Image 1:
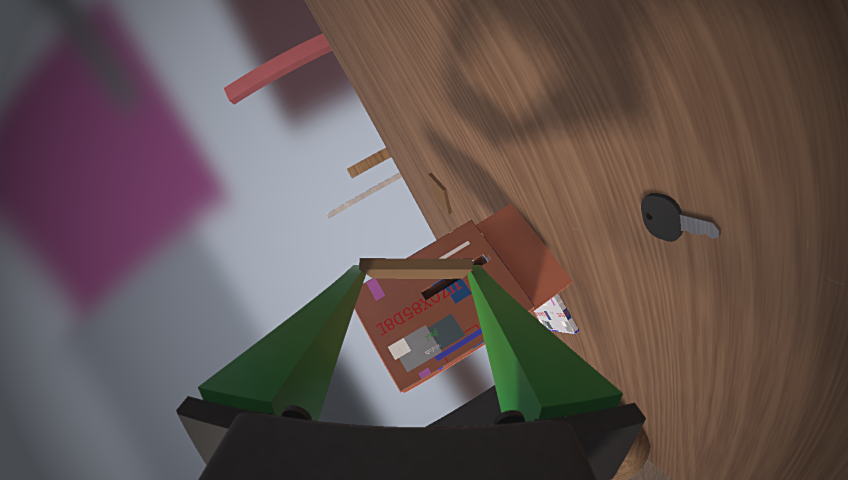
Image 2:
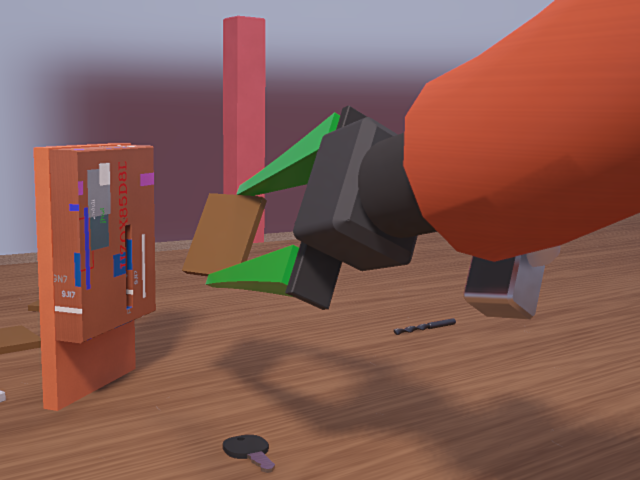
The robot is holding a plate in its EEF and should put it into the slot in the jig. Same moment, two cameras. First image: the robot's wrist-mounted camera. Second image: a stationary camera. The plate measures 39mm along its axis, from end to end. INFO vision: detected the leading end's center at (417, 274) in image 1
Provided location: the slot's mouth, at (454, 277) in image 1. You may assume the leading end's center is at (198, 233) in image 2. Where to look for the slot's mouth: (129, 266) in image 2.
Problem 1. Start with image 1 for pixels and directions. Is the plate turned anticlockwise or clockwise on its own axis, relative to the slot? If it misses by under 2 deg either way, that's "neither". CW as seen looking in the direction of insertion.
clockwise
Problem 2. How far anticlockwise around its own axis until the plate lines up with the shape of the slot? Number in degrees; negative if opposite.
31
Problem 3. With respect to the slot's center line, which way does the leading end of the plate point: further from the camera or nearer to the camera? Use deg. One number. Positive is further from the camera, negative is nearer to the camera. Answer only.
12
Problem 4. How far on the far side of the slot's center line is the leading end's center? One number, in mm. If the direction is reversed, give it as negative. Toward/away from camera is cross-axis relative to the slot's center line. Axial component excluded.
-8.9
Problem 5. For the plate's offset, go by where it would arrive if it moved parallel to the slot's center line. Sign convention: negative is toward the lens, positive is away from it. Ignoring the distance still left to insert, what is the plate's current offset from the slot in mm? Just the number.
-8.9
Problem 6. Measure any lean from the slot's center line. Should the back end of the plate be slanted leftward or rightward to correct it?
It should be slanted leftward.
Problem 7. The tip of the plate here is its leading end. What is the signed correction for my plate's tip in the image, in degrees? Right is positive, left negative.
4°
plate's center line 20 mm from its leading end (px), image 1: (416, 269)
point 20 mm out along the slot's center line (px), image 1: (454, 267)
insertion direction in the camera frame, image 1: [0.10, 0.40, 0.91]
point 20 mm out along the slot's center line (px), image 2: (158, 269)
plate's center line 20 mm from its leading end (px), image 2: (225, 235)
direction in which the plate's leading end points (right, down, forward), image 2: [-0.85, -0.08, 0.52]
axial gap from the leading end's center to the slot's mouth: 46.7 mm
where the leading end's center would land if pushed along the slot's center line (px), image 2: (128, 227)
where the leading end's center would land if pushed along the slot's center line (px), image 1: (425, 295)
